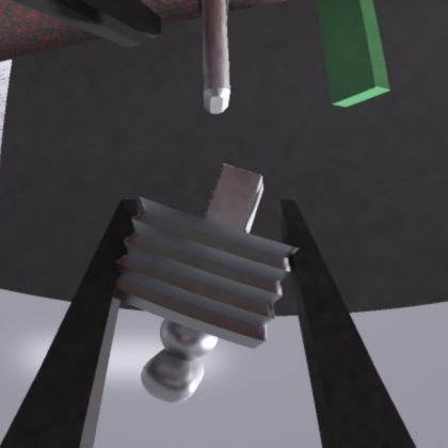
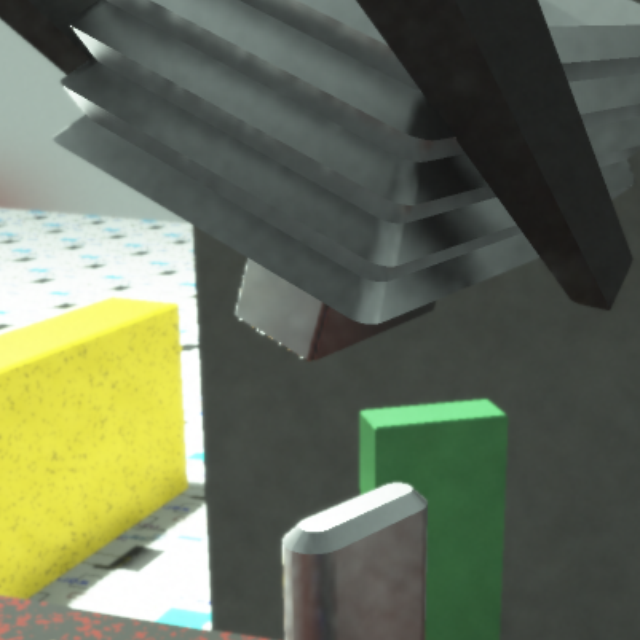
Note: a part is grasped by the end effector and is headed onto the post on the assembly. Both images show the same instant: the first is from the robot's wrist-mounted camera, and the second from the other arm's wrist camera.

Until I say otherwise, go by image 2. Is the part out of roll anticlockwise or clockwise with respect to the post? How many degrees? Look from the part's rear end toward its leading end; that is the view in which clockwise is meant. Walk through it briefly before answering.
Across its leading end, its midline runs from (303, 291) to (378, 335)
Matched to the post, that would run from (307, 289) to (374, 337)
So it's rolled about 8° anticlockwise
So: 8° anticlockwise
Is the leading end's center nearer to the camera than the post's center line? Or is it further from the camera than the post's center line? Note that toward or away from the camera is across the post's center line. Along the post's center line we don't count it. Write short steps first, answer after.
Image 2: leading end at (340, 313), post at (358, 506)
Image 1: leading end at (244, 177), post at (216, 105)
Let g be the gap along the axis, d the offset away from image 2's camera, and s the offset to the right in image 2
s ≈ -2.0 mm
In image 2 it looks 22.9 mm out along the axis: 0.92 g + 0.4 d = 22.9
In image 1 it looks 7.6 mm across the axis (right is positive): 0.67 d - 0.74 s = 7.6
Solving: g = 20.9 mm, d = 9.1 mm
So: Further
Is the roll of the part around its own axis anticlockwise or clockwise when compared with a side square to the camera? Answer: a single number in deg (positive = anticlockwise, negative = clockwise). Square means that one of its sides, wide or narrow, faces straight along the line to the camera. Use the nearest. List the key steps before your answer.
Across its leading end, its midline runs from (303, 291) to (378, 335)
Square to the camera, that would run from (292, 299) to (387, 326)
So it's rolled about 31° clockwise
So: -31
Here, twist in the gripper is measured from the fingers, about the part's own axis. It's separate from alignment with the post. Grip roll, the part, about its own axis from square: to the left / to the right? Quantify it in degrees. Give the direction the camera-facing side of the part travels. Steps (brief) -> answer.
Across its leading end, its midline runs from (303, 291) to (378, 335)
Square in the fingers, that would run from (307, 289) to (374, 337)
So it's rolled about 7° to the right
So: 7° right
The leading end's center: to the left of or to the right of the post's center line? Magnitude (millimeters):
2.0 mm left
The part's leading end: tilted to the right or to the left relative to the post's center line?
Left
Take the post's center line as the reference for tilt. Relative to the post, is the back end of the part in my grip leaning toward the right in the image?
Yes
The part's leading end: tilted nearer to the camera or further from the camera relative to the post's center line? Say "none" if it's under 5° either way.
Further
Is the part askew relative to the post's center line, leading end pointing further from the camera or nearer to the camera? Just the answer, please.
Further
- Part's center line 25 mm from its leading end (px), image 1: (217, 257)
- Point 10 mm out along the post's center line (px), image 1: (217, 138)
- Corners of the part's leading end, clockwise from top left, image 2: (231, 315), (365, 270), (435, 311), (310, 364)
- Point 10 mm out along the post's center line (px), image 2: (358, 425)
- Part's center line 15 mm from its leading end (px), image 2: (372, 199)
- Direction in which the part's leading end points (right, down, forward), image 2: [-0.33, 0.83, 0.45]
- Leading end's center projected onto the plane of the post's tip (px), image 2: (341, 477)
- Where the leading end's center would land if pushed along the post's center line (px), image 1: (241, 109)
